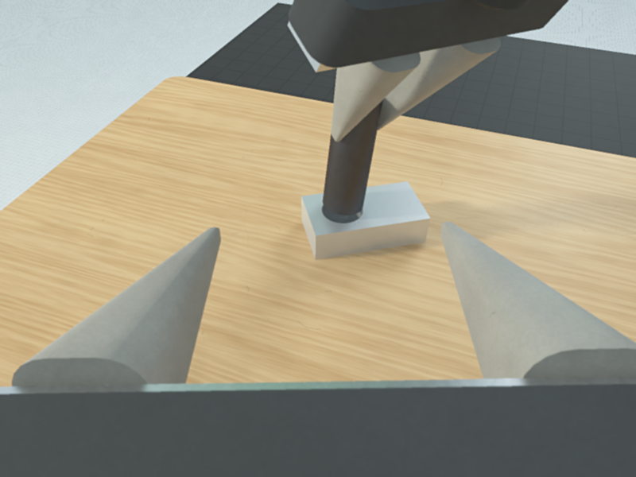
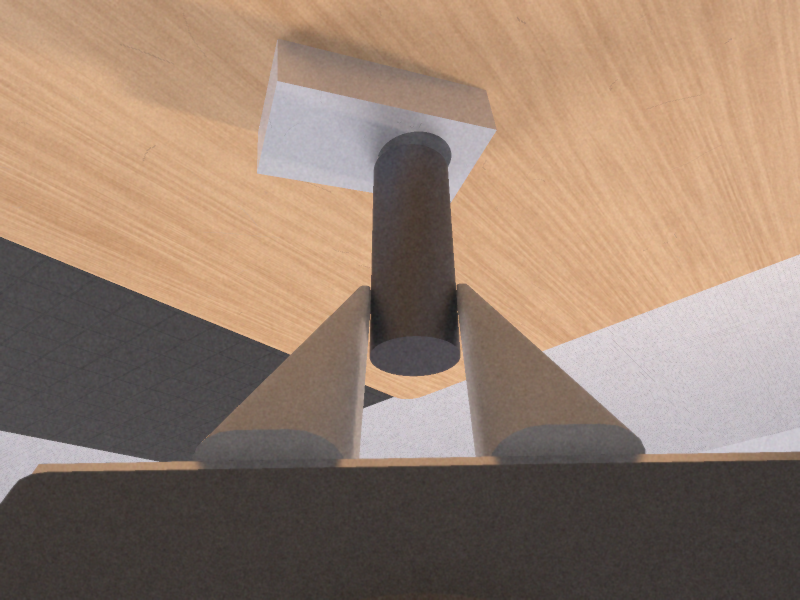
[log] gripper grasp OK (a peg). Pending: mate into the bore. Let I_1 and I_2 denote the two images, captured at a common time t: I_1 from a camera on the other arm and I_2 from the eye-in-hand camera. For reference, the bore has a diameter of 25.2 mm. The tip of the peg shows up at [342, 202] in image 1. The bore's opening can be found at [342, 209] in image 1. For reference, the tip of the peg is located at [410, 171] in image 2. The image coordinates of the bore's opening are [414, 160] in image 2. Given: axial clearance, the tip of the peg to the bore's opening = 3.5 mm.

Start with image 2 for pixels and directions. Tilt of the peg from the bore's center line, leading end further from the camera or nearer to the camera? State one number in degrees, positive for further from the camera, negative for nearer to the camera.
1
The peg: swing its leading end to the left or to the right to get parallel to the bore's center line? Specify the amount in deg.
left, 5 degrees
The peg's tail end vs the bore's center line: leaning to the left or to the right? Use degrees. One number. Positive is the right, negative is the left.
-5
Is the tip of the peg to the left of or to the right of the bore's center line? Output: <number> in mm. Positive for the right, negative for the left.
-2
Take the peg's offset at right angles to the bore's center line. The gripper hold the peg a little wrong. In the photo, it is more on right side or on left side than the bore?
Left side
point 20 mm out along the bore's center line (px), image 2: [421, 205]
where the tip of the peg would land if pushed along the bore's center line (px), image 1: [342, 207]
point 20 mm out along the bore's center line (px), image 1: [343, 183]
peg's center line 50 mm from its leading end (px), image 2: [413, 298]
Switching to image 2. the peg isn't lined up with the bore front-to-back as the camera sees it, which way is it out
back, away from the camera
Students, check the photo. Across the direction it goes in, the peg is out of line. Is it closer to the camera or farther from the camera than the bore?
Farther
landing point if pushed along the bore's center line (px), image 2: [409, 164]
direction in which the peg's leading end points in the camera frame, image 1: [-0.10, 0.77, 0.63]
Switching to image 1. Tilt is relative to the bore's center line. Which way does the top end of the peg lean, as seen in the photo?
Right
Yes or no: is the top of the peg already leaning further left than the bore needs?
no
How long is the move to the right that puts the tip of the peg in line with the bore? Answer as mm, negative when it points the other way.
0
